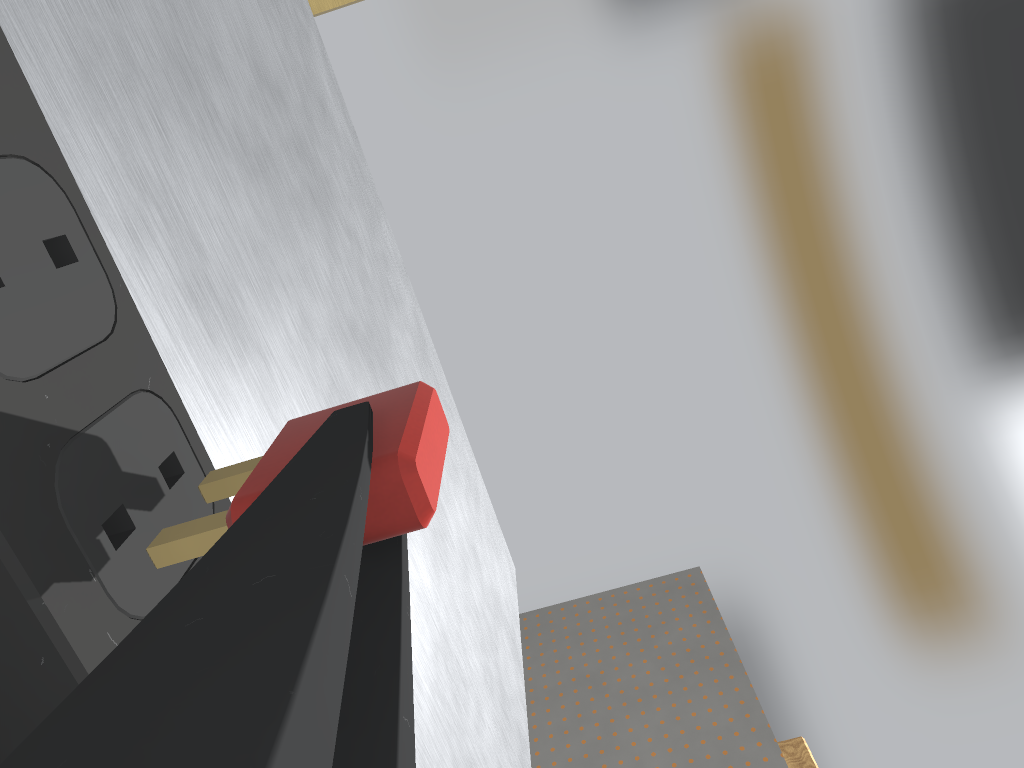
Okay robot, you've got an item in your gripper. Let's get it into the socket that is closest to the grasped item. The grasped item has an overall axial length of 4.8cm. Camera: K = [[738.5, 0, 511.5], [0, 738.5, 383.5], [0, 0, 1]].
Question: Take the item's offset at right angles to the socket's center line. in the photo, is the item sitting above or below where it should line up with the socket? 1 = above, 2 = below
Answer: 2
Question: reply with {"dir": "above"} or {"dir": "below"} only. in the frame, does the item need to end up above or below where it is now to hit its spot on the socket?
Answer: {"dir": "above"}
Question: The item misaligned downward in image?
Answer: Yes
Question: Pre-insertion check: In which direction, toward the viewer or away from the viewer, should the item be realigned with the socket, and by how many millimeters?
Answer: Away from the viewer, 1.9 mm
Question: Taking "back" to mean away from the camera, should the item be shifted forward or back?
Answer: back
